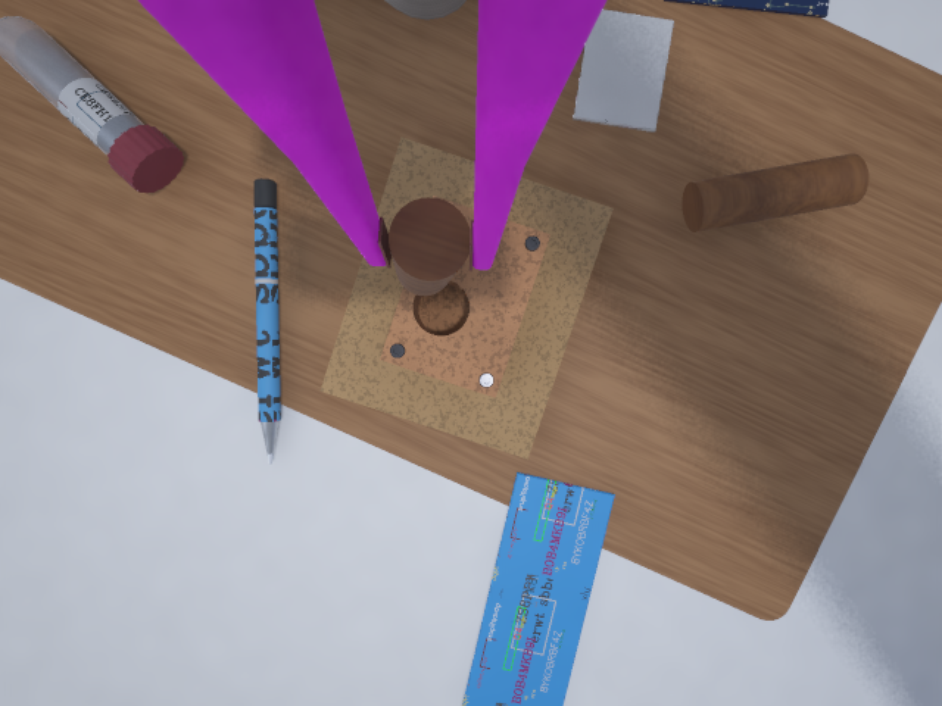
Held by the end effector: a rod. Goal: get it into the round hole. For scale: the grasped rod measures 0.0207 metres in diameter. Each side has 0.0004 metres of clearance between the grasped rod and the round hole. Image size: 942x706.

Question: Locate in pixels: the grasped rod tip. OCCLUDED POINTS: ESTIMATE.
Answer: [424, 268]

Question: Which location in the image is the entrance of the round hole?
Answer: [441, 307]

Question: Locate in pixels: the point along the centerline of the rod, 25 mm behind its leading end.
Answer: [425, 259]

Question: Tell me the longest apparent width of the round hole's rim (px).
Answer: 57

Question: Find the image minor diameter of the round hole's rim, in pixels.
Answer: 56

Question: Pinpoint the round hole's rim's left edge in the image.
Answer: [412, 307]

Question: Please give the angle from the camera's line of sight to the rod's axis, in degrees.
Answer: 6

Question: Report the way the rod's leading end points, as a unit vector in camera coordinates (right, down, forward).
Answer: [-0.11, -0.05, 0.99]

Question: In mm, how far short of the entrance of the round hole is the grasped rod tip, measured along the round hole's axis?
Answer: Can't tell exactly from nearly end-on: about 0 to 17 mm. A look from the side would settle it.

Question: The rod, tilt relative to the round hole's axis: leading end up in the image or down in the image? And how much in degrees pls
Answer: 0 deg

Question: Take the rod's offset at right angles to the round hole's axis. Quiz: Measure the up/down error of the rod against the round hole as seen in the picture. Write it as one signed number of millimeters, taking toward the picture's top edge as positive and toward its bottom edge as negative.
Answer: +15 mm

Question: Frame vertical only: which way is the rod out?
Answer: Toward the top

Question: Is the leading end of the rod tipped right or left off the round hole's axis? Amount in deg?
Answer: 6 deg left

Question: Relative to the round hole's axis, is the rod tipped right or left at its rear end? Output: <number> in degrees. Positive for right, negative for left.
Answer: 6
